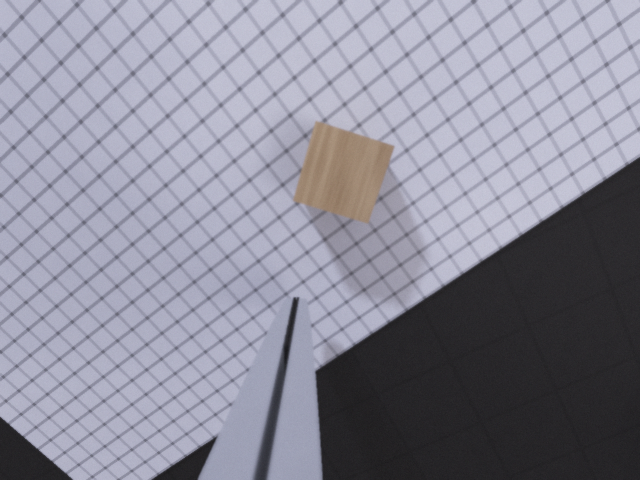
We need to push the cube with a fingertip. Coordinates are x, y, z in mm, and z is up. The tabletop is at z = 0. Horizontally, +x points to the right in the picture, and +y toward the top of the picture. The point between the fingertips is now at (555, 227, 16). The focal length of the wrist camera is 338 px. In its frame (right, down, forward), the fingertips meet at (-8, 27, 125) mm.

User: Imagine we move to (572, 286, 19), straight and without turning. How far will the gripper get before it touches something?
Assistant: About 34 mm

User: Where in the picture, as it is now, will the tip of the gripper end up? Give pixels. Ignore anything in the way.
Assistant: (346, 146)

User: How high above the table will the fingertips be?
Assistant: 19 mm

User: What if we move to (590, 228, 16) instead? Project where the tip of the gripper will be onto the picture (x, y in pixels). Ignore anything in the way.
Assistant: (392, 312)

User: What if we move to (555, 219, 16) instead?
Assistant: (297, 333)

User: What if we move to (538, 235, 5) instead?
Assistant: (256, 283)
